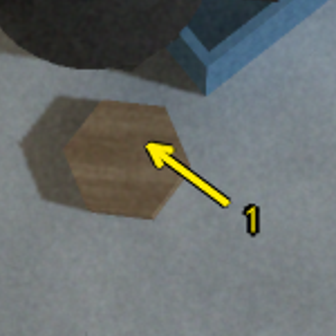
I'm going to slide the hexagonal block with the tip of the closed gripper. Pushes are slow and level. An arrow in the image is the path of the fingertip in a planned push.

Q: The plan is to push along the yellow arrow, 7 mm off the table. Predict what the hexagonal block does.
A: It slides, and turns counterclockwise by about 30° (seen from above).
